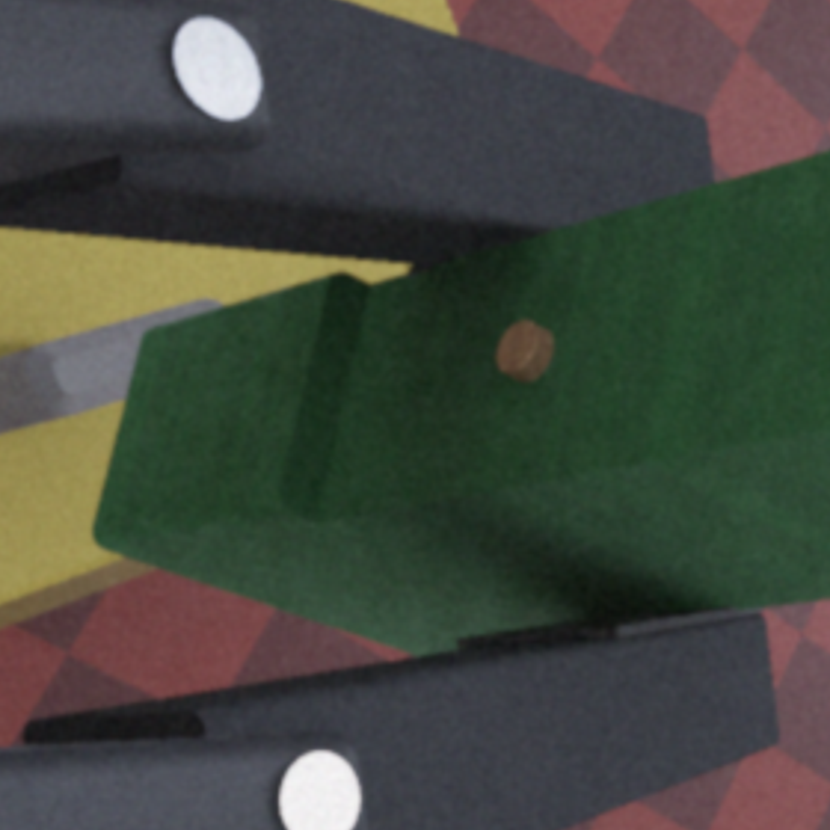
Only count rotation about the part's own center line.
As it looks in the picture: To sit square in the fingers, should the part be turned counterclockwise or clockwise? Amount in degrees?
Counterclockwise, 24°
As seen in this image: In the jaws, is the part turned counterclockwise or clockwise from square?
Clockwise
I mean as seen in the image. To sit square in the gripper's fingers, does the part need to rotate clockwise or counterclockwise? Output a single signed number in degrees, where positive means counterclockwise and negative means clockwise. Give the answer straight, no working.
24
